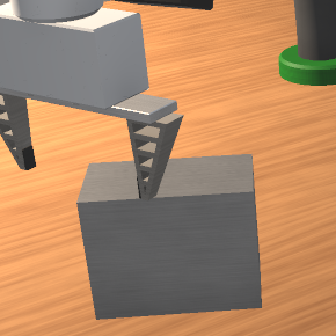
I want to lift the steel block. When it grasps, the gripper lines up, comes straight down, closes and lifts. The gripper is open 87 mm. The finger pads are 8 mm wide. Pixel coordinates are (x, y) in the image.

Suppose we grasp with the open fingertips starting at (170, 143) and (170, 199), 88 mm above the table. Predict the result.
The fingers miss it, and close on air.
